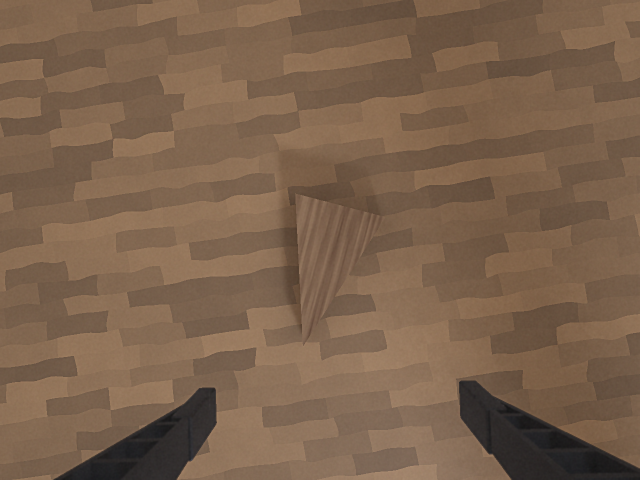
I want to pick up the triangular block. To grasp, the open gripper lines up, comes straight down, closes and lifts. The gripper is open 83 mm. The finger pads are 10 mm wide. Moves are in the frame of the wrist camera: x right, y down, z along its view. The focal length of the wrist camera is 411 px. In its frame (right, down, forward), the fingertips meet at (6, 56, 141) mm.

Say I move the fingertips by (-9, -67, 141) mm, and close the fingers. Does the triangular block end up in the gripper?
No

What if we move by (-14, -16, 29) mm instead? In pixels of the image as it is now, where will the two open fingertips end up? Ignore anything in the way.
(201, 340) and (402, 334)
